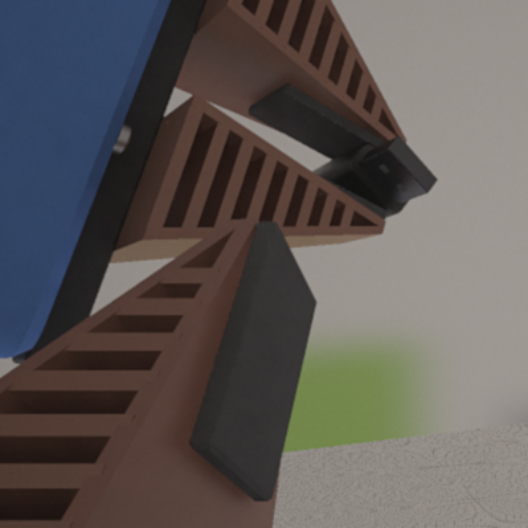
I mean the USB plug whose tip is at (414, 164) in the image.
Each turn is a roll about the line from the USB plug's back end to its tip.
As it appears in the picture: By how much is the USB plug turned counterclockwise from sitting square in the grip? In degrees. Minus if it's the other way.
-22

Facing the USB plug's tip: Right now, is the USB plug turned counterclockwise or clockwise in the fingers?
Clockwise

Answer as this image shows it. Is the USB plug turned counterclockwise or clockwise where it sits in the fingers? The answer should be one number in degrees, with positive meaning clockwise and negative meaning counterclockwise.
+22

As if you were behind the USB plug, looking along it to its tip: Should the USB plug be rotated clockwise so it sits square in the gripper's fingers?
Yes
